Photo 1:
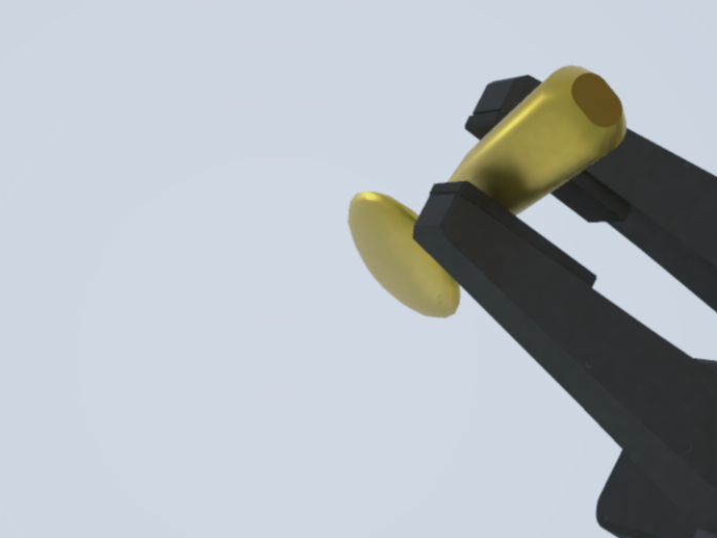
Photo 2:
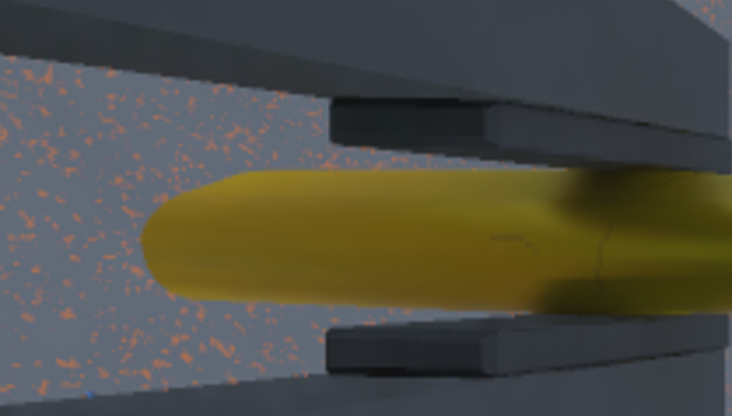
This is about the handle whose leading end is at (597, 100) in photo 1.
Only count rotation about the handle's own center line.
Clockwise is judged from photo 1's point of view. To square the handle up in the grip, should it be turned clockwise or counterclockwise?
counterclockwise

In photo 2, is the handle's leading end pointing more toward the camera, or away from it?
away

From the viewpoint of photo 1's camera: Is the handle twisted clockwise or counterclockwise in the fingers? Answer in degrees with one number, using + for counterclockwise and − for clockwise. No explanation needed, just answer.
-22

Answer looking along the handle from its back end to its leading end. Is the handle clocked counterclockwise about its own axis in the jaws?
yes
